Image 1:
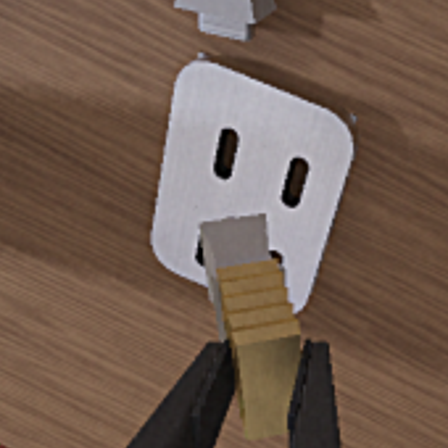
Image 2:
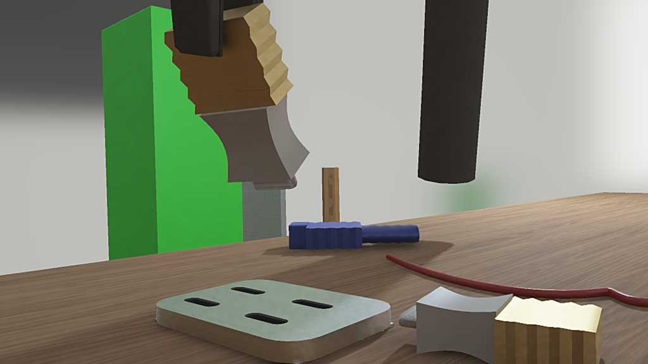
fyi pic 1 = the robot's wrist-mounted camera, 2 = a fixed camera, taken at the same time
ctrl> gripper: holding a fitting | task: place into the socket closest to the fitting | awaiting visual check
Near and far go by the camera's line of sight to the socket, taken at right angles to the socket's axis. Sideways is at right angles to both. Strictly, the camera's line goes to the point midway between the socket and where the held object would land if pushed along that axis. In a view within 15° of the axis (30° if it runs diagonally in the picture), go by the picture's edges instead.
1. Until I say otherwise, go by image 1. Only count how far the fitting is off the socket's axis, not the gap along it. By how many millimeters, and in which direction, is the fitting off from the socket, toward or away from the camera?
4.3 mm toward the camera

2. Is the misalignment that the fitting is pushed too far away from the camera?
No

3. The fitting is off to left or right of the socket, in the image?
Left

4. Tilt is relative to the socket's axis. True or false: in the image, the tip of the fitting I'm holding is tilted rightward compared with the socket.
False

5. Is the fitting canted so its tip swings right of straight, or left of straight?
Left

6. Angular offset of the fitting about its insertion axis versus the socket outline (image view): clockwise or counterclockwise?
counterclockwise
